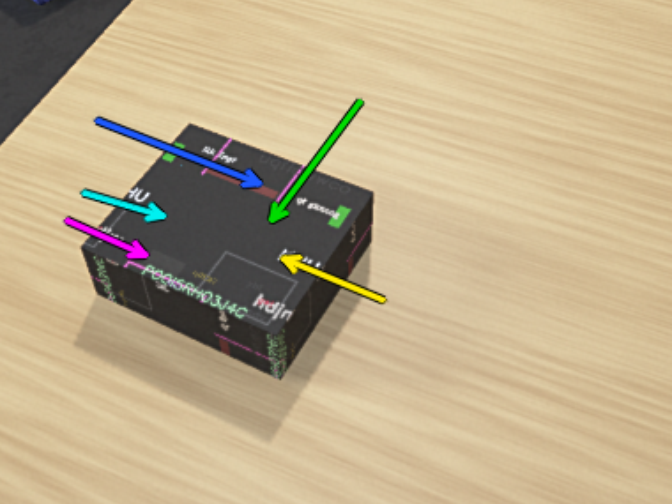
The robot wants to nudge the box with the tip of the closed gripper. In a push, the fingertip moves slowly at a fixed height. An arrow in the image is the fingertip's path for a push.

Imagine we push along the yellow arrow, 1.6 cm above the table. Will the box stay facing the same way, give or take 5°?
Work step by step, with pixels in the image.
The push goes from [383, 300] to [283, 258].
In the image, it goes mostly left.
The center of mass is at [232, 244]. Projected to the push's height, it's at [231, 235].
The push's line passes through the center of mass.
Pushing left, through the center of mass, slides it with almost no turn.
Answer: Yes
